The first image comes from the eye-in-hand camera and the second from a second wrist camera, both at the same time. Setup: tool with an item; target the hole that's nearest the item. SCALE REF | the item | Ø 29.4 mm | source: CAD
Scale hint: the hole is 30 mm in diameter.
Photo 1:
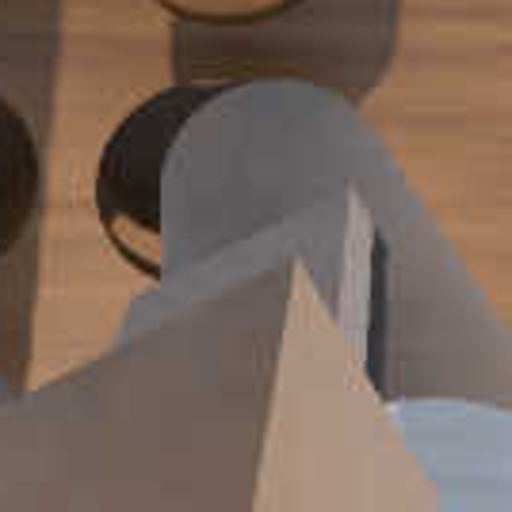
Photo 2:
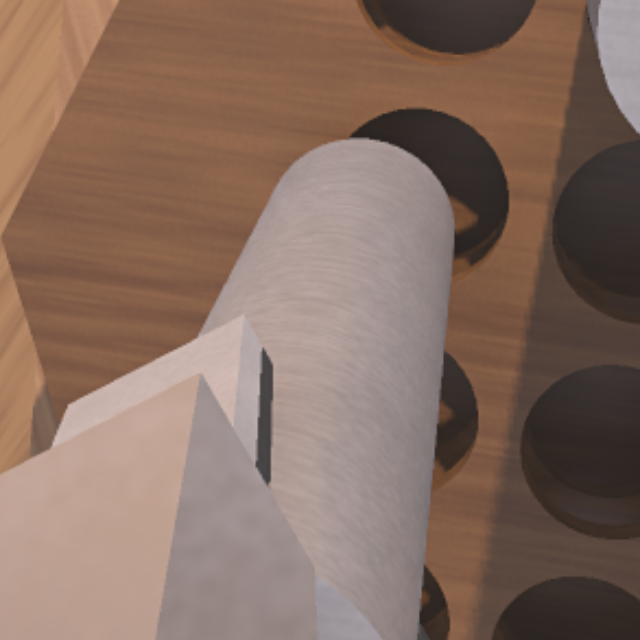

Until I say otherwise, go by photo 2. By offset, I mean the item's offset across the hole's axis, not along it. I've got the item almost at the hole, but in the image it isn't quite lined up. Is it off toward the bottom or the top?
bottom
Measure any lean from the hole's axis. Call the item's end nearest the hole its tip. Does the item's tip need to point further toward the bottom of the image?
Yes
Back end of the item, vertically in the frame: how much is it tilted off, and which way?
7°, down
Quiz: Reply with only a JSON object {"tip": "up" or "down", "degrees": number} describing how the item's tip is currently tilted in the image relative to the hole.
{"tip": "up", "degrees": 7}
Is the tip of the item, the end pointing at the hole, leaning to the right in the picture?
No
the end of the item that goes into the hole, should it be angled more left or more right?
right
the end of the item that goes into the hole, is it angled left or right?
left
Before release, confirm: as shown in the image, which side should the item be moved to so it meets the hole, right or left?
Right
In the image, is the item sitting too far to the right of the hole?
No
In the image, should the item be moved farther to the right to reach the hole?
Yes
